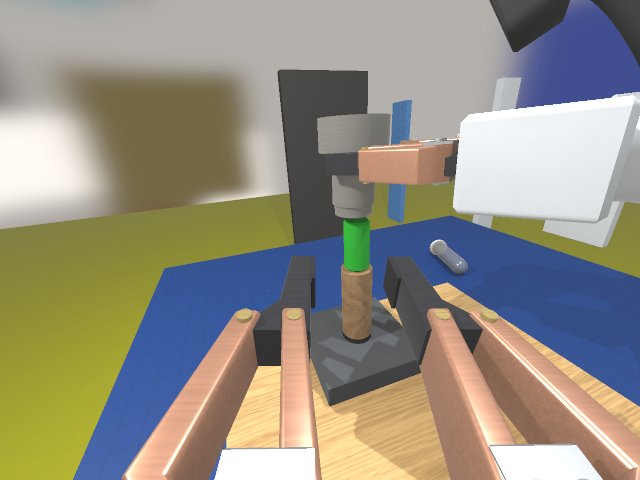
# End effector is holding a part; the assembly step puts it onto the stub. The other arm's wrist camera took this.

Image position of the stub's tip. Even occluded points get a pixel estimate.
(356, 219)
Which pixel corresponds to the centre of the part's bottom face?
(353, 213)
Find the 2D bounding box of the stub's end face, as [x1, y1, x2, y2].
[345, 216, 367, 223]
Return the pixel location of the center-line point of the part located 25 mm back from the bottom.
(353, 185)
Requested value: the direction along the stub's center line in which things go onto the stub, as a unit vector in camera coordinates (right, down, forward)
[0.05, 0.92, 0.38]
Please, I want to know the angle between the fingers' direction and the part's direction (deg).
88
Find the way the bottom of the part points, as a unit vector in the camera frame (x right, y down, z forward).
[0.05, 0.93, 0.37]
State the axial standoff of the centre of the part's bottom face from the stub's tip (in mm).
7.7
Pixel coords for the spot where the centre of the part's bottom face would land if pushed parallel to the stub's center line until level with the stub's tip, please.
(353, 221)
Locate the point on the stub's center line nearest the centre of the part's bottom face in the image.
(356, 211)
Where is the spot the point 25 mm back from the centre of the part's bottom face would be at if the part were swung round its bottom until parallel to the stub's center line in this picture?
(353, 185)
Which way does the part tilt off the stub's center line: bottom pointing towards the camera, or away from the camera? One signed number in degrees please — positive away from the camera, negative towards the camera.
0
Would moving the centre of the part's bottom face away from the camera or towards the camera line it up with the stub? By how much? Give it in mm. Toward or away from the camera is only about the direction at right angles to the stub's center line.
Can't tell exactly from this view: probably between 3.0 mm towards and 10.0 mm away. I'd look again from closer, or from another side.
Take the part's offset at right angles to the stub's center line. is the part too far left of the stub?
yes
